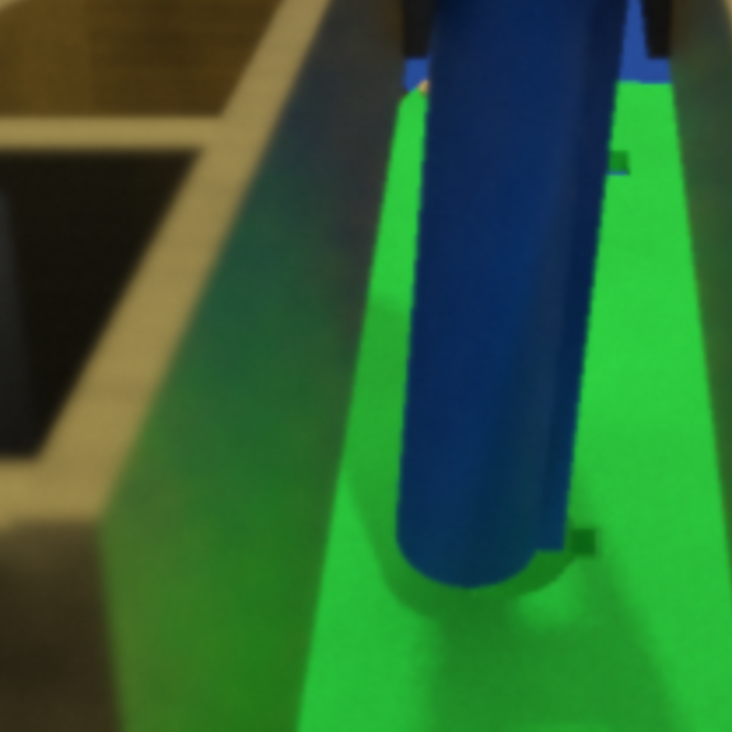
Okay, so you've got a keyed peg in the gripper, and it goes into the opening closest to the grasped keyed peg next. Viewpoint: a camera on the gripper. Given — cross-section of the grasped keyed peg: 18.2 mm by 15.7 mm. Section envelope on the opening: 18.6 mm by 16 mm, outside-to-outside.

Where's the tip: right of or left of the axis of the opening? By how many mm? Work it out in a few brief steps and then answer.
Tip at (467, 531), opening at (504, 539)
Gap along the axis ≈ 7.5 mm
Pushed straight in, it lands at (467, 585)
Its miss has a component of 36.9 px left
Scale that way ≈ 8.94 px/mm
Offset = 36.9 / 8.94 = 4.1 mm
Answer: 4.1 mm left
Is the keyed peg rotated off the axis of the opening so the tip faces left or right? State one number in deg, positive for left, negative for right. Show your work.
Tip at (467, 531)
50 mm back along its center line: (504, 125)
If it were straight, that would be at (467, 121)
The difference has a component of 37.5 px right
At about 10.32 px/mm, that's 37.5 / 10.32 = 3.6 mm
Its back end leans asin(3.6 / 50) = 4° that way, so its tip points left
Answer: 4
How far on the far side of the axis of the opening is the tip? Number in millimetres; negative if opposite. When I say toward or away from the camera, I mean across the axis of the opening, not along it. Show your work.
Tip at (467, 531), opening at (504, 539)
Gap along the axis ≈ 7.5 mm
Pushed straight in, it lands at (467, 585)
Its miss has a component of 45.7 px closer to the camera
Scale that way ≈ 6.83 px/mm
Offset = 45.7 / 6.83 = 6.7 mm
Answer: -6.7
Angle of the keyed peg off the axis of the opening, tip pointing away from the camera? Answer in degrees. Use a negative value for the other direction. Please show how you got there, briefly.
Tip at (467, 531)
50 mm back along its center line: (504, 125)
If it were straight, that would be at (467, 121)
The difference has a component of 2.1 px closer to the camera
At about 5.1 px/mm, that's 2.1 / 5.1 = 0.4 mm
Its back end leans asin(0.4 / 50) = 0° that way
Answer: 0
